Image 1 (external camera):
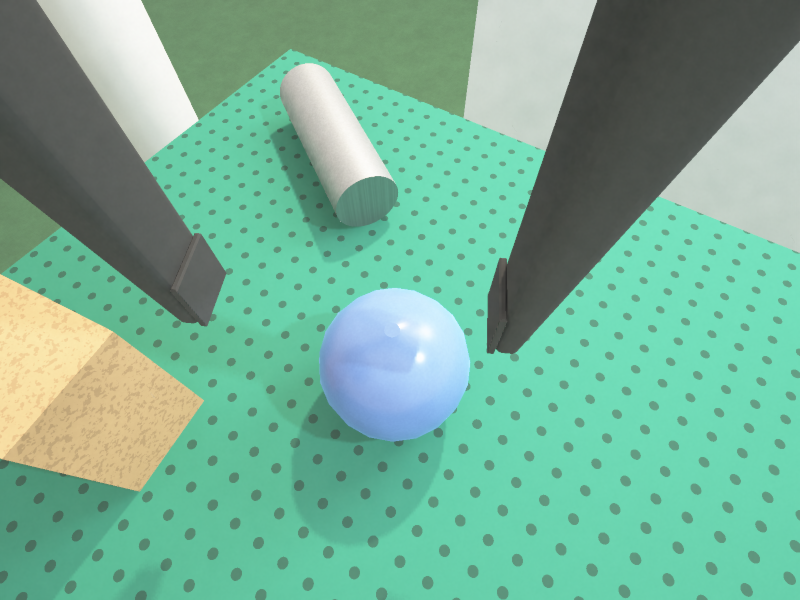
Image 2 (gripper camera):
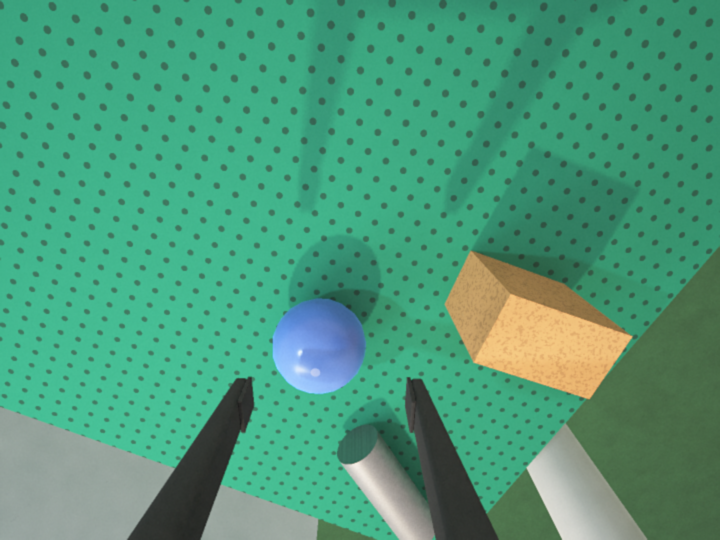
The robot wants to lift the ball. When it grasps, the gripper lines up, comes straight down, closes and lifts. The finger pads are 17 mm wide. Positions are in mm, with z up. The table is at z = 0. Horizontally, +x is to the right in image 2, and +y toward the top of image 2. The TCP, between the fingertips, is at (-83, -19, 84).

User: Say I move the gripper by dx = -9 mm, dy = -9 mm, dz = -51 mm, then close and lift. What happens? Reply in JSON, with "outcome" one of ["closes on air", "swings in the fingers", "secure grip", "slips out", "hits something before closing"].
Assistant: {"outcome": "secure grip"}

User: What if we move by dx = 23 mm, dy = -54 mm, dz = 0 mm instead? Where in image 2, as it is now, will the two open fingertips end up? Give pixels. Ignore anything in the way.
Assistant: (308, 476) and (445, 476)

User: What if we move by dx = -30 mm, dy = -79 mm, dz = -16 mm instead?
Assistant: (220, 486) and (345, 485)

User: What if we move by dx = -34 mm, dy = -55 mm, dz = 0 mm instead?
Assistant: (197, 478) and (336, 478)

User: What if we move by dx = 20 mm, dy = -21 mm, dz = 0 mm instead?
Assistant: (297, 425) and (443, 425)
